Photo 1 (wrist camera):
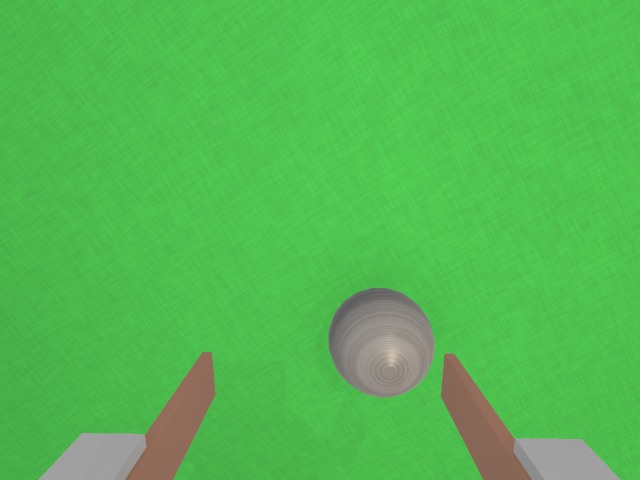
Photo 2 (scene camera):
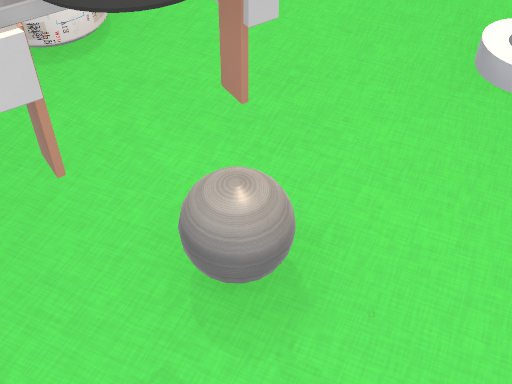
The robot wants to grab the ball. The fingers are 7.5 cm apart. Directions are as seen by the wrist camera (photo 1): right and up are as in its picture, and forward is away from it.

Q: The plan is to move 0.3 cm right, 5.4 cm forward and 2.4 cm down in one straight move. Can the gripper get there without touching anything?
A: No.
